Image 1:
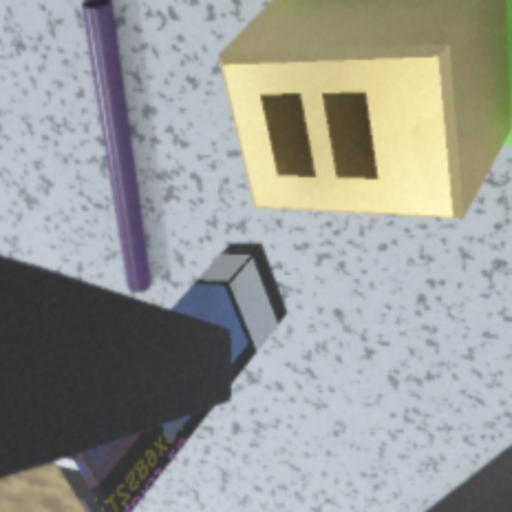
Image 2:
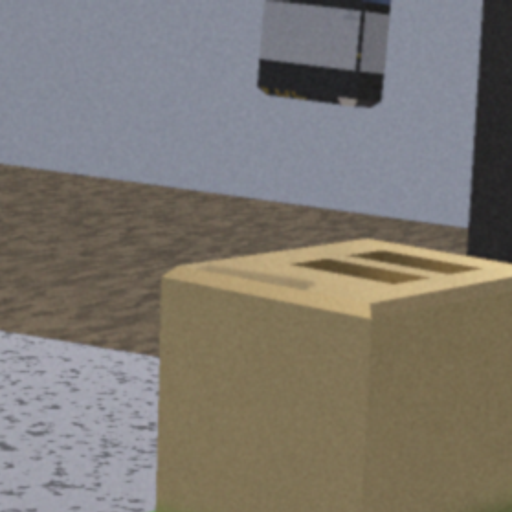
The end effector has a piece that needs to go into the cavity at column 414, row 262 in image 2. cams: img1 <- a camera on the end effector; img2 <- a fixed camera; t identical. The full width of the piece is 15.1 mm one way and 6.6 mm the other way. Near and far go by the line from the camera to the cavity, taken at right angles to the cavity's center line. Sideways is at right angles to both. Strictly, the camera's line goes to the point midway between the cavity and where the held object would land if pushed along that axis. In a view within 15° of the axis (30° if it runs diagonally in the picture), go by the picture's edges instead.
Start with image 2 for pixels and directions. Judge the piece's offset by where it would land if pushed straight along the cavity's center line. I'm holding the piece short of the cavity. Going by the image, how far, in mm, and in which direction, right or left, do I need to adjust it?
14 mm, right

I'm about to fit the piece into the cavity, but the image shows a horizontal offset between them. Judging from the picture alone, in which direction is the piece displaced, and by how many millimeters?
Left, 14 mm.

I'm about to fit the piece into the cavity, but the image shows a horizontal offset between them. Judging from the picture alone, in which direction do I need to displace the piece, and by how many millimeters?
Right, 14 mm.

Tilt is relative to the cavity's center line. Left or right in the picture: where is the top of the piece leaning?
Right

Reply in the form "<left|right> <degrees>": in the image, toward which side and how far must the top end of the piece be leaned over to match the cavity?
left 2

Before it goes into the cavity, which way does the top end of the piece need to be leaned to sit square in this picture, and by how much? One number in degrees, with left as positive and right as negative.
2°

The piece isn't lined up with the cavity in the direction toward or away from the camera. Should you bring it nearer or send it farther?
Nearer

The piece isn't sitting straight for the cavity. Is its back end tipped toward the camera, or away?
Away
